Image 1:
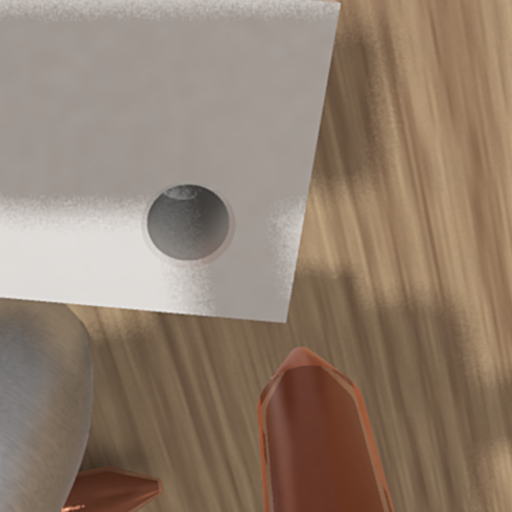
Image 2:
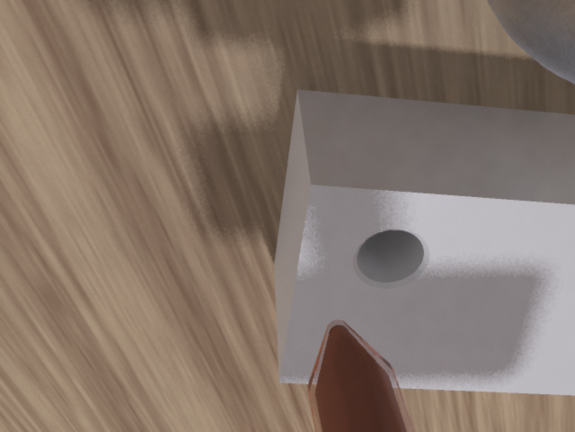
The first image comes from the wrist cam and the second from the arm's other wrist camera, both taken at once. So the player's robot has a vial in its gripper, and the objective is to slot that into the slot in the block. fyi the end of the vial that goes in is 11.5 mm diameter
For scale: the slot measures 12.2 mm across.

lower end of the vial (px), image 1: [301, 357]
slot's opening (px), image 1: [188, 225]
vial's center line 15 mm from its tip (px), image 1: [315, 440]
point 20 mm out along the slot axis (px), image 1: [194, 291]
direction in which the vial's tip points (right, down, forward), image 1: [0.06, -0.30, 0.95]
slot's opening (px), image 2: [391, 259]
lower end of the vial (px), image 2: [336, 327]
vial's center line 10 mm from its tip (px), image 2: [351, 382]
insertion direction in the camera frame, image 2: [-0.04, -0.57, 0.82]
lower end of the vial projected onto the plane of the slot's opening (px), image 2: [322, 229]
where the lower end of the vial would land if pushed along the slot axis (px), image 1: [273, 268]

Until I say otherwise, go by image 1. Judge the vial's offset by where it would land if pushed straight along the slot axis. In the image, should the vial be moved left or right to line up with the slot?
Left

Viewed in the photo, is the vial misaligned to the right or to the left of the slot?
Right

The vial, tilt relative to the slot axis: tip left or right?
right

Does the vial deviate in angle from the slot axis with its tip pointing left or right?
right

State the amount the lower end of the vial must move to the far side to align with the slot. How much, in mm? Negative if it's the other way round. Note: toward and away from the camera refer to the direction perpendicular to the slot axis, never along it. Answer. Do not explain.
-9.5

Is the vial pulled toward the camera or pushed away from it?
pushed

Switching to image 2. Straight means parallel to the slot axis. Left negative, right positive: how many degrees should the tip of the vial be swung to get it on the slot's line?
4°
